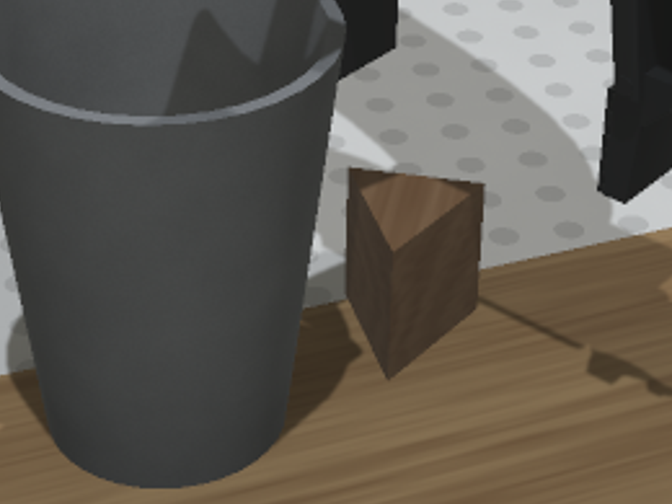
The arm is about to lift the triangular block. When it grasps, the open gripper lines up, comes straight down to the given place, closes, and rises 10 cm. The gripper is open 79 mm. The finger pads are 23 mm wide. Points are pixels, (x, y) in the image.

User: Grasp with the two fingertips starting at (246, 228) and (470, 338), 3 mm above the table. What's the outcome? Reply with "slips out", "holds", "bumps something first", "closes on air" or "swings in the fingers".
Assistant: holds
